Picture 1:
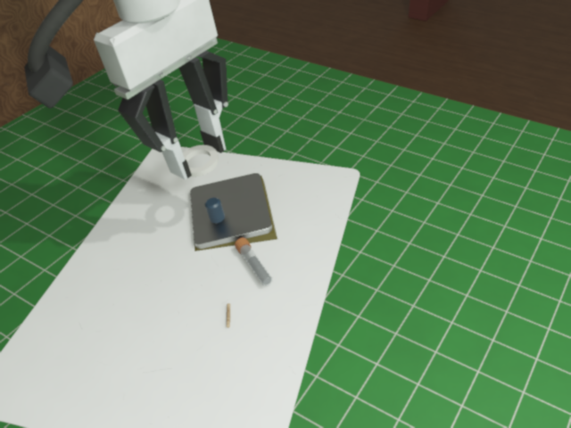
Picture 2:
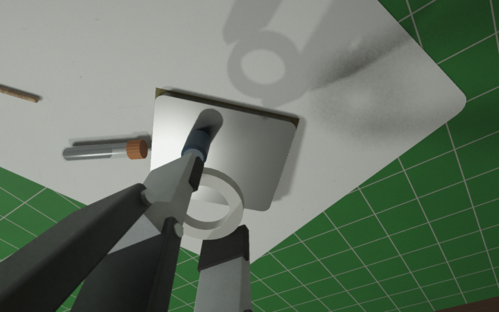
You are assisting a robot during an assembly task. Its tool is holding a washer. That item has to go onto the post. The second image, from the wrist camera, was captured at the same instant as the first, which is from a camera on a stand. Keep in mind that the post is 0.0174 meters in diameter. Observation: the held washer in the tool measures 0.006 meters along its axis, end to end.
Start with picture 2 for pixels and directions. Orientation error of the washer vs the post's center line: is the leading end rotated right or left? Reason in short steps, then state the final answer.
Leading end at (204, 201)
10 mm back along its center line: (200, 213)
If it were straight, that would be at (202, 214)
The difference has a component of 1.8 px left
At about 2.03 px/mm, that's 1.8 / 2.03 = 0.9 mm
Its tail end leans asin(0.9 / 10) = 5° that way, so its leading end points right
Final answer: right
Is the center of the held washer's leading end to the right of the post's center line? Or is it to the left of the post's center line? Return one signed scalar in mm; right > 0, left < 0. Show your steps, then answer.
Leading end at (204, 201), post at (193, 157)
Gap along the axis ≈ 43.8 mm
Pushed straight on, it lands at (213, 158)
Its miss has a component of 20.0 px right
Scale that way ≈ 1.54 px/mm
Offset = 20.0 / 1.54 = 13.0 mm
Final answer: 13.0
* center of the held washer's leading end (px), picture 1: (199, 163)
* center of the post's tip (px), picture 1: (212, 201)
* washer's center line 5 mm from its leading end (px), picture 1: (197, 159)
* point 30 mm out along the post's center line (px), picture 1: (205, 180)
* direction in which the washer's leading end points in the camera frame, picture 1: [0.17, 0.67, 0.73]
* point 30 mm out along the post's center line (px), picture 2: (184, 184)
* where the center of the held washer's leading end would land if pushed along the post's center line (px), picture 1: (209, 194)
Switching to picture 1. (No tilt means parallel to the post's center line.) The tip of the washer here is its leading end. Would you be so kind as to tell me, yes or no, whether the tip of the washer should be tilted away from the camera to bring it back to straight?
No
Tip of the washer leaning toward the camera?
No
